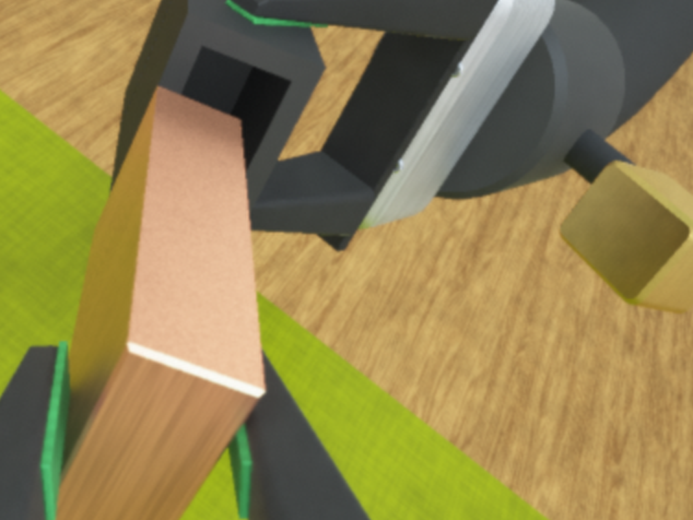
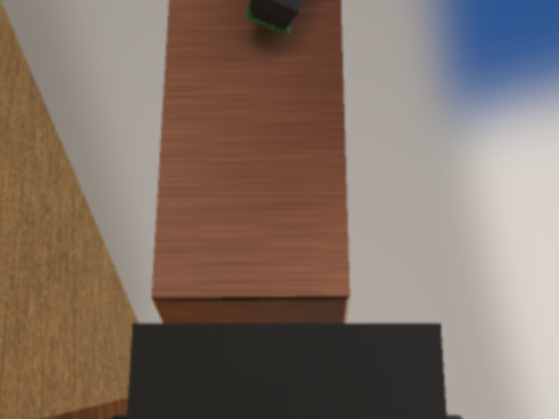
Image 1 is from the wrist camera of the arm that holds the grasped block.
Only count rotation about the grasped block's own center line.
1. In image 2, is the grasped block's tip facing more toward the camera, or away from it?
toward
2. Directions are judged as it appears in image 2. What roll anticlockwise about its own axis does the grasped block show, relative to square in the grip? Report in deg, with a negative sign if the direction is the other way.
23
